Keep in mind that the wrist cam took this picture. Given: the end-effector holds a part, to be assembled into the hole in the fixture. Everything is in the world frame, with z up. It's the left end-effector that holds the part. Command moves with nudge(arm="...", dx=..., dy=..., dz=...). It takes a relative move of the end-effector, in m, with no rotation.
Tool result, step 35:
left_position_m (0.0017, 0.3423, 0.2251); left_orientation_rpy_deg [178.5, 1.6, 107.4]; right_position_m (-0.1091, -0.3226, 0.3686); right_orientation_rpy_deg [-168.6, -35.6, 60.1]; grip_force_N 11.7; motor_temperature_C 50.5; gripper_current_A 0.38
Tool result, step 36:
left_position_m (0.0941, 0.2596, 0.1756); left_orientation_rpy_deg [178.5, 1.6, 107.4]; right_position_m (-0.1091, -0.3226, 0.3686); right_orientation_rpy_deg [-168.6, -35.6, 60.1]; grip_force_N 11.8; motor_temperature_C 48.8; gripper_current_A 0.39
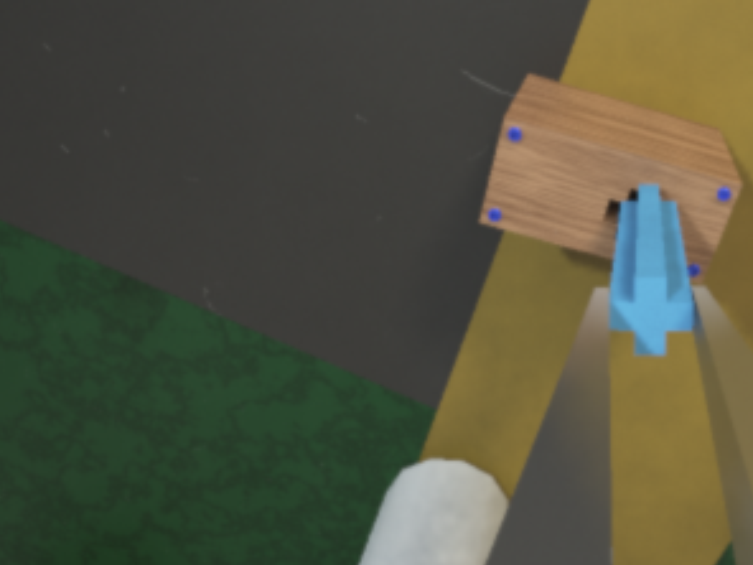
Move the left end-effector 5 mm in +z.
nudge(arm="left", dx=0.0000, dy=0.0000, dz=0.0050)
